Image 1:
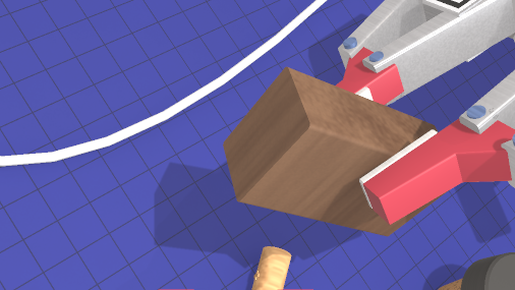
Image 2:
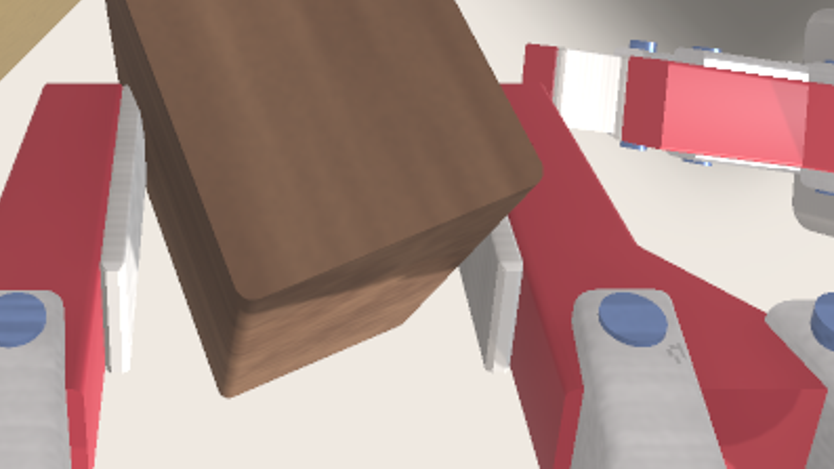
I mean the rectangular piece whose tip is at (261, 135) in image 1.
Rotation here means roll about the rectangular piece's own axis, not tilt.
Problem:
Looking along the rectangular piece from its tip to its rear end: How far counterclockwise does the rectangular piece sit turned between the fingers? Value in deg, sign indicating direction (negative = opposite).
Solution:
-21
